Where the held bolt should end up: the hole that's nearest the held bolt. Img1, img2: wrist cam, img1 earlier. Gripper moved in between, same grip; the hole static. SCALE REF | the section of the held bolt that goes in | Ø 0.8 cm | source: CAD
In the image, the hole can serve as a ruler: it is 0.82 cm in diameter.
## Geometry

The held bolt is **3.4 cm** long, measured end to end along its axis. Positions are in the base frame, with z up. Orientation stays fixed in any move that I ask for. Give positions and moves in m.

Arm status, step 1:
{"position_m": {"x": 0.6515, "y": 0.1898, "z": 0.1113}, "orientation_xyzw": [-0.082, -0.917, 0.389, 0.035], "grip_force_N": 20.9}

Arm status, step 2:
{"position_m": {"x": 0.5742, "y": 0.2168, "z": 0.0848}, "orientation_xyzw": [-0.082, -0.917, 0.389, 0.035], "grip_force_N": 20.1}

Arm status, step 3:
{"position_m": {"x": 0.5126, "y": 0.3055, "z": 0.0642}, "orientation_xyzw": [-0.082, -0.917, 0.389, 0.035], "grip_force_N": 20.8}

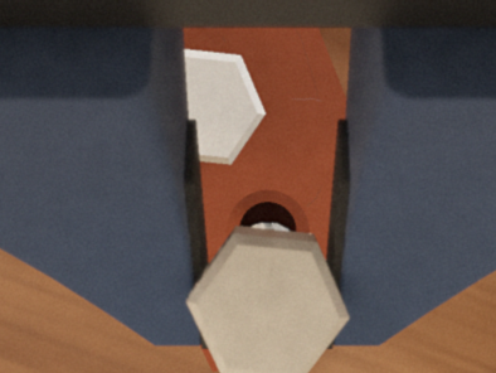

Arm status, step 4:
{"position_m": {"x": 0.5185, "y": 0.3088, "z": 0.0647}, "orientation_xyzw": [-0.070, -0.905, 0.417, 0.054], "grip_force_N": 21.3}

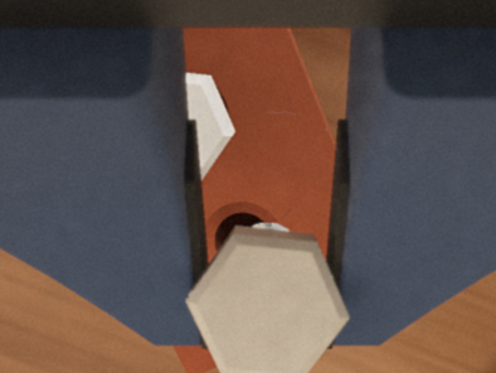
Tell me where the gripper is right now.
{"x": 0.5185, "y": 0.3088, "z": 0.0647}
